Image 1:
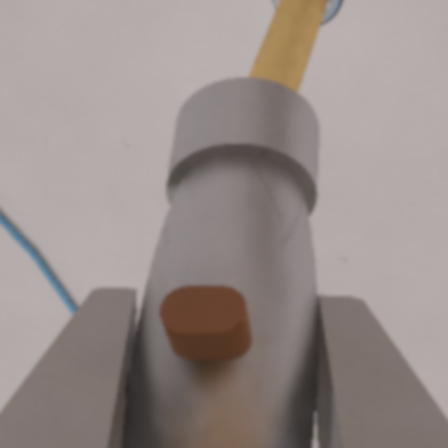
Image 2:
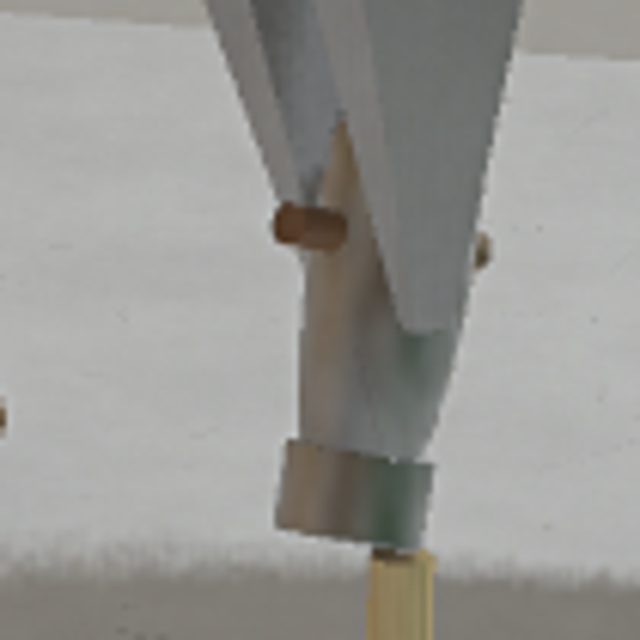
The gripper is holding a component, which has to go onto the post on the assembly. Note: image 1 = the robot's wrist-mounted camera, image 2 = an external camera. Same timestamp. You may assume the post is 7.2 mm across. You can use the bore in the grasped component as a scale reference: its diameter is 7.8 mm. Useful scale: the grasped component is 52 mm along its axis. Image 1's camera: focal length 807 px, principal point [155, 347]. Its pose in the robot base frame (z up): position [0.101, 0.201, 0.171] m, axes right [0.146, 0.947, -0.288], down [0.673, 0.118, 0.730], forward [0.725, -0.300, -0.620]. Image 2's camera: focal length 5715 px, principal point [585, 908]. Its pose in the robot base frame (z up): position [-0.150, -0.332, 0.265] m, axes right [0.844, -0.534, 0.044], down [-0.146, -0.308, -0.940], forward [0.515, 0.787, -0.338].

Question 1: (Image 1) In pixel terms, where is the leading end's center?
[246, 130]

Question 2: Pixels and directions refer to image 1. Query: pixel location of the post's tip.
[243, 164]

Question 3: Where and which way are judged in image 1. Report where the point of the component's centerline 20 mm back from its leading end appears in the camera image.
[232, 275]

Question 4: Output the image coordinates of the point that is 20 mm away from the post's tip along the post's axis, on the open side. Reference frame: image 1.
[201, 274]

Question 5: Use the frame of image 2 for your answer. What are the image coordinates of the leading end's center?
[347, 538]

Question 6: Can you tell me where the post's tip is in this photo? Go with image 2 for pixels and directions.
[401, 554]

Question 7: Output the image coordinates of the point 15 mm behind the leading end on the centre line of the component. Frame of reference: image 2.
[368, 401]

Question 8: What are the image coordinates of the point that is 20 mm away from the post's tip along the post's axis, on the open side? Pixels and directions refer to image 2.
[407, 375]

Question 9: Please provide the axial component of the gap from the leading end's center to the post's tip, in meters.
0.0022

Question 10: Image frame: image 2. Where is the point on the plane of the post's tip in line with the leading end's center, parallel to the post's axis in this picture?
[346, 558]

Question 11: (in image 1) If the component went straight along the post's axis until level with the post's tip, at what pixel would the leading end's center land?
[250, 120]

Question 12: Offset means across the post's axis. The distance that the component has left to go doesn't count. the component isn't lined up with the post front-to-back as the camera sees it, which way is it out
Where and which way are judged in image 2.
forward, toward the camera

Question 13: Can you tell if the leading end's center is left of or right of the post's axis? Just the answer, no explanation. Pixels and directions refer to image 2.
left

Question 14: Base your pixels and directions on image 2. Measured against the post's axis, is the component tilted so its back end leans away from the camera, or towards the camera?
away

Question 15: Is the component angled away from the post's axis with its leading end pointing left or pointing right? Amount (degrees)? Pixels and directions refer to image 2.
7 degrees left

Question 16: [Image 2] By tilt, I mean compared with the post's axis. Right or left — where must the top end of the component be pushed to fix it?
It must be pushed to the left.
